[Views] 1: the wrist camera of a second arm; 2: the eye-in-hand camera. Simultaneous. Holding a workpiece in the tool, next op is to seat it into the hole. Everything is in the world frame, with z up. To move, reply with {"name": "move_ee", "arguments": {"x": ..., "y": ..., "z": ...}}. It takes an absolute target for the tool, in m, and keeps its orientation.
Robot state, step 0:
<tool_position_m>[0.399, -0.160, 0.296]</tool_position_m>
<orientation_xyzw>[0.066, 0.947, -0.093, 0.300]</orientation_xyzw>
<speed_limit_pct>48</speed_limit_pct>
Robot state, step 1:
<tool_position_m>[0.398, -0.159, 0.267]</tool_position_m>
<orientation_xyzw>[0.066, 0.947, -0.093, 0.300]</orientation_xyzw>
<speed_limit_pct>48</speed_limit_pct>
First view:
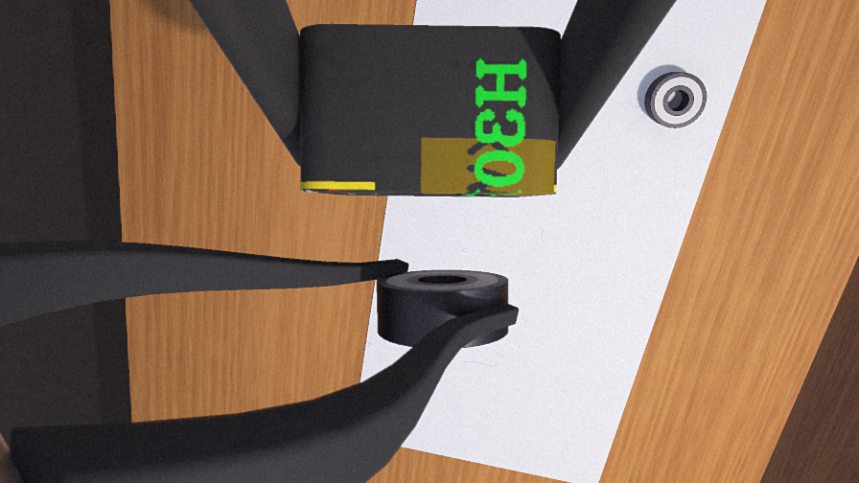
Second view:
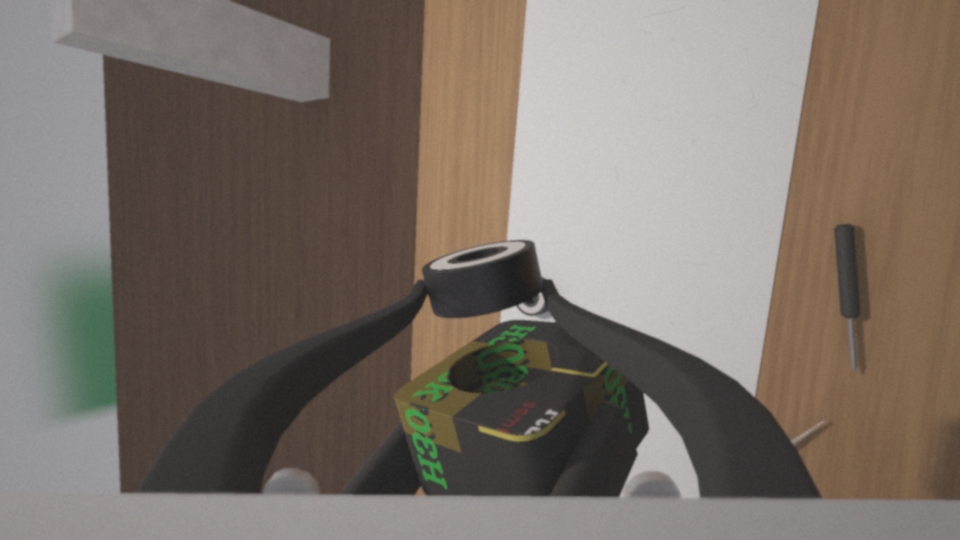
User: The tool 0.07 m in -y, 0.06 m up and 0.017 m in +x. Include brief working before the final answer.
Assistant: Now at [0.398, -0.159, 0.267]
Move by [0.017, -0.070, 0.060]
x: 0.398 + 0.017 = 0.415
y: -0.159 - 0.070 = -0.229
z: 0.267 + 0.060 = 0.327
So: {"name": "move_ee", "arguments": {"x": 0.415, "y": -0.229, "z": 0.327}}
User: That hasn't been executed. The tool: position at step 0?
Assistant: [0.399, -0.160, 0.296]
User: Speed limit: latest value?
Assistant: 48%
